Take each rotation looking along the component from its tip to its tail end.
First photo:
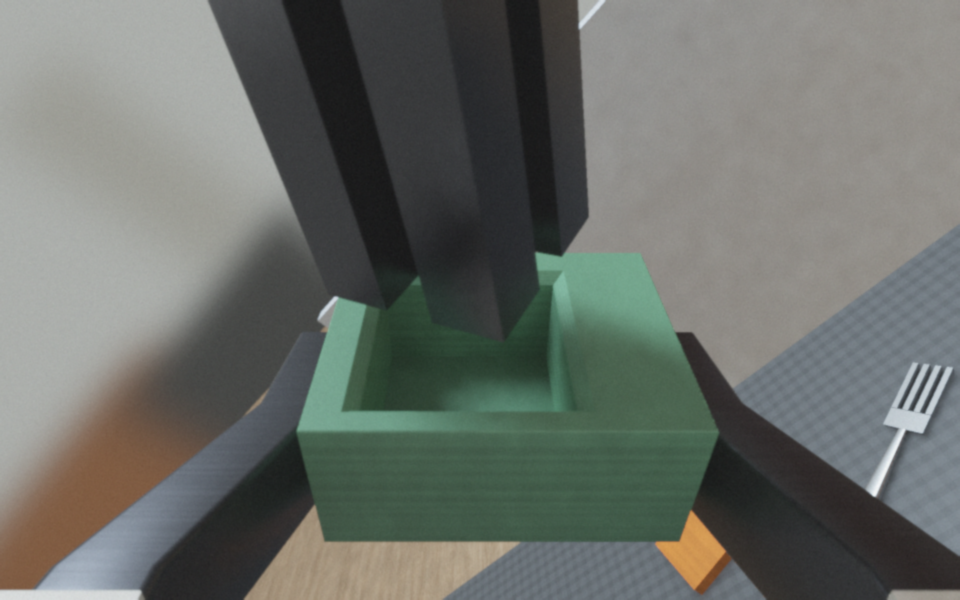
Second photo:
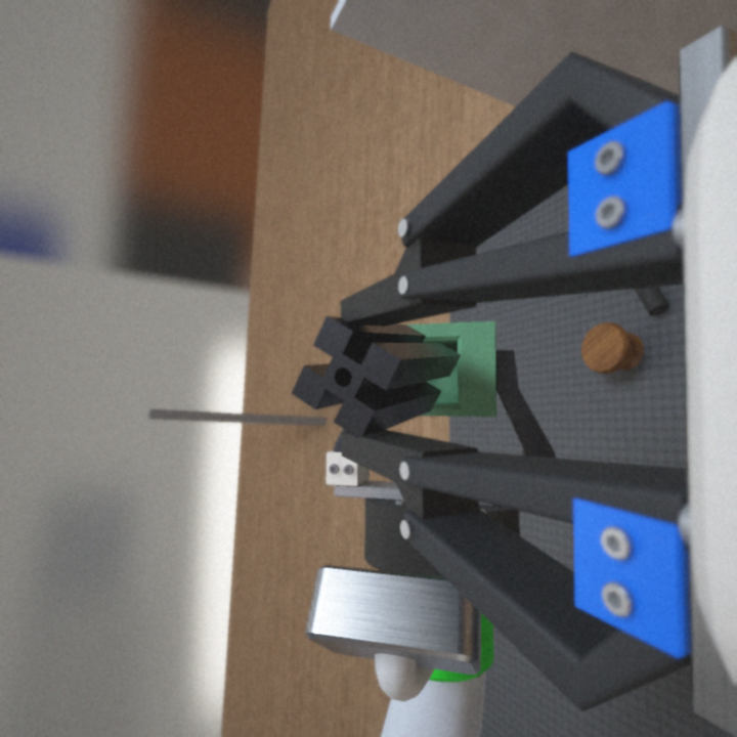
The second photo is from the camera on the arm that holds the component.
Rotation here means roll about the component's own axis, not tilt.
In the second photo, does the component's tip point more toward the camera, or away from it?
Away
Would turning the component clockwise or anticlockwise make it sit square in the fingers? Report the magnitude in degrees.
Clockwise, 30.1°
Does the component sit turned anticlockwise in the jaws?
Yes
